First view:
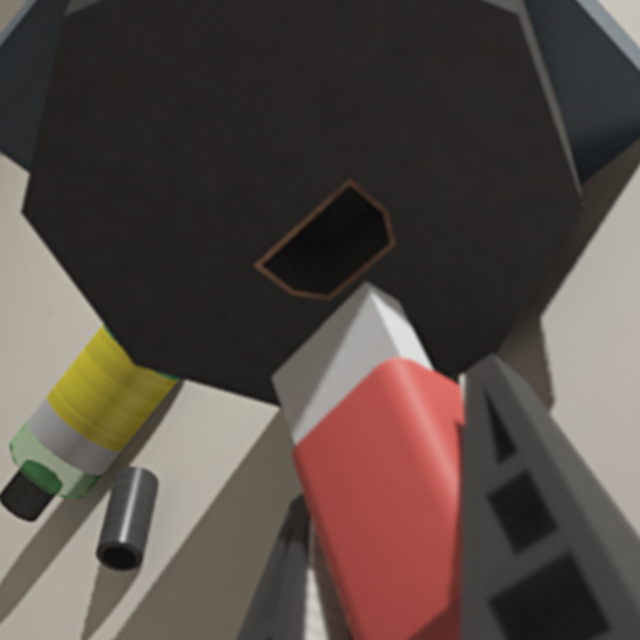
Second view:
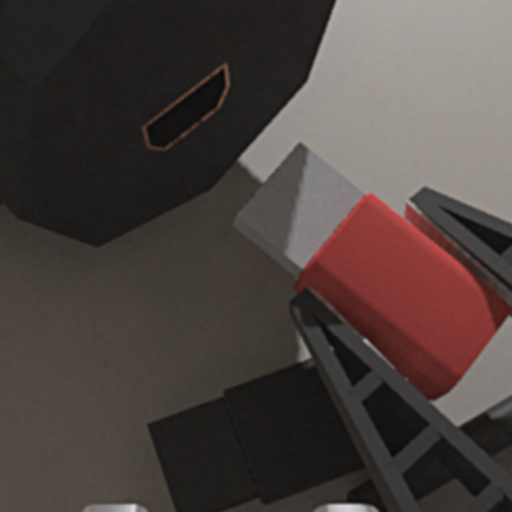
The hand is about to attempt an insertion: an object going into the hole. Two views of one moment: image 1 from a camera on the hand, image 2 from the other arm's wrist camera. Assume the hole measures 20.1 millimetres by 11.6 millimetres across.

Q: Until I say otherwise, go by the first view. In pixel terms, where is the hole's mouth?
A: [331, 248]
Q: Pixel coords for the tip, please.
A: [344, 344]
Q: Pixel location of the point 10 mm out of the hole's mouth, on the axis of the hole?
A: [329, 287]
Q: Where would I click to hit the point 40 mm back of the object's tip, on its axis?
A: [440, 566]
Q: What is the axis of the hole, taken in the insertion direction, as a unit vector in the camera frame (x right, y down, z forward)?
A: [-0.01, -0.68, 0.73]
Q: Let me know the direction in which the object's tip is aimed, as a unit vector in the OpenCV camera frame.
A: [-0.30, -0.69, 0.66]
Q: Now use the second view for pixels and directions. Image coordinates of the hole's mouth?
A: [188, 112]
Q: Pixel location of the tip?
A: [264, 186]
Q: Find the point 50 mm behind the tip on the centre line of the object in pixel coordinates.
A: [469, 352]
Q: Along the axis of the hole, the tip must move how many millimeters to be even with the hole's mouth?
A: 21.6 mm
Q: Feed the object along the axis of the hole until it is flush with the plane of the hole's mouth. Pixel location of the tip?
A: [192, 117]
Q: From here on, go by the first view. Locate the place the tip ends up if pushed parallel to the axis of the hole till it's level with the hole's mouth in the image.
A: [347, 256]
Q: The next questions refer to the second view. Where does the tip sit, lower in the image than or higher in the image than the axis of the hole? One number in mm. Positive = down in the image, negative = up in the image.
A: 0.3
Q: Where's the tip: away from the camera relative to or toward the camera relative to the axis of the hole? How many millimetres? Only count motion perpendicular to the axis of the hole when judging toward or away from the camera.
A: away, 2.8 mm
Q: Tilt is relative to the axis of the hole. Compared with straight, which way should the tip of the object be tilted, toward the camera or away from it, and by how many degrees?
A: Away from the camera, 17°
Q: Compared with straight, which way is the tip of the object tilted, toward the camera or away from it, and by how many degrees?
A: Toward the camera, 17°
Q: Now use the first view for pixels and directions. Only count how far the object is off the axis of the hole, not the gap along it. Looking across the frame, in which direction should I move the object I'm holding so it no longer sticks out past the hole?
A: To the left.
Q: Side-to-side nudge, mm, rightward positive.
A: -2.5 mm
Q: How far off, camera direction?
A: 1.3 mm too far from the camera.
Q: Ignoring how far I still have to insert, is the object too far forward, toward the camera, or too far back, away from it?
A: It's too far back.
